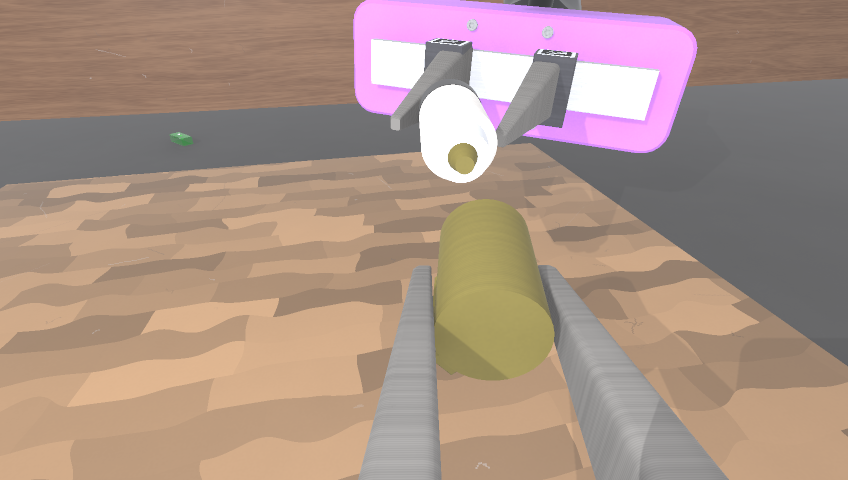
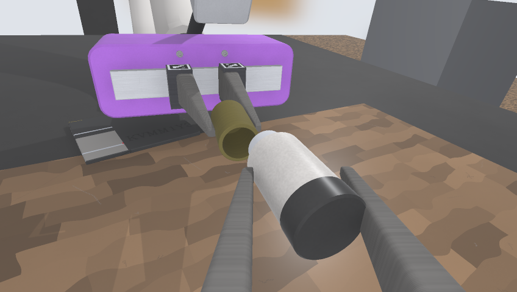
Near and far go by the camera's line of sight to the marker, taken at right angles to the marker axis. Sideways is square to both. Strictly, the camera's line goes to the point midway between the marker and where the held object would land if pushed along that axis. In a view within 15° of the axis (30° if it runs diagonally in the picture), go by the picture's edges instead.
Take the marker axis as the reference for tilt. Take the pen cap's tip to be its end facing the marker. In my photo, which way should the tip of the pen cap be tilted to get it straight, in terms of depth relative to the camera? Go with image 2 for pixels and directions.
Away from the camera
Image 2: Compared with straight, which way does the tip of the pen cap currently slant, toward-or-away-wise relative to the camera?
Toward the camera
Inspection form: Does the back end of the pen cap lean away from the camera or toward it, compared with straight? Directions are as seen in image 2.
The back end leans 3° away from the camera.
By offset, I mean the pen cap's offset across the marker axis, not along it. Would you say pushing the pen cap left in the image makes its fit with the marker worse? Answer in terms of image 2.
Yes
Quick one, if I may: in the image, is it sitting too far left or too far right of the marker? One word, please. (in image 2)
left
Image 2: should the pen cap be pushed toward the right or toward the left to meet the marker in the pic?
toward the right
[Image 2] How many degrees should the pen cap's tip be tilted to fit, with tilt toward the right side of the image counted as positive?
5°
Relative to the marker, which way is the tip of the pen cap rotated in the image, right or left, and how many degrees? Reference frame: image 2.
Left, 5 degrees
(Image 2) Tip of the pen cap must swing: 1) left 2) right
2
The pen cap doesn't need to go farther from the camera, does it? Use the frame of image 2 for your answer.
No, it doesn't.
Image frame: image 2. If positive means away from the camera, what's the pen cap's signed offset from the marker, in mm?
+7.1 mm
